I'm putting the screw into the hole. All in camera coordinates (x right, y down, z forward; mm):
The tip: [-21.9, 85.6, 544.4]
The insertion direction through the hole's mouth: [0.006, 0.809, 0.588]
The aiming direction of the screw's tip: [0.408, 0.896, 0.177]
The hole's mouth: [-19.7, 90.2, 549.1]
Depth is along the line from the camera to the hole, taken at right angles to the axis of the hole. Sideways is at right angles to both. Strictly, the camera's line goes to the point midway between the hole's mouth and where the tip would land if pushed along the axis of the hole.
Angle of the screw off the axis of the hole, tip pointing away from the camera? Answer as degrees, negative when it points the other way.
-26.1
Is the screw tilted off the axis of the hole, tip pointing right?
yes
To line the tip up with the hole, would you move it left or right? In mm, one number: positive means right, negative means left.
2.2
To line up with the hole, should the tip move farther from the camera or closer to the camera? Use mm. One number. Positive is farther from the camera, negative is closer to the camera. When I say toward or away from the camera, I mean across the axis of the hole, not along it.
0.9
